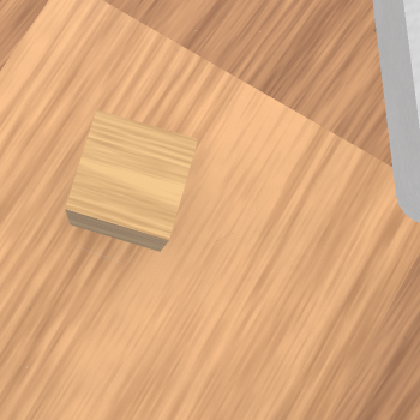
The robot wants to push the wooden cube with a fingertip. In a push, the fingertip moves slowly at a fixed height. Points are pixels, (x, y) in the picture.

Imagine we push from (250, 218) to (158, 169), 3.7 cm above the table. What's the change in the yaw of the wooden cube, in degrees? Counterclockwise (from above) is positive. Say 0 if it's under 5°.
23
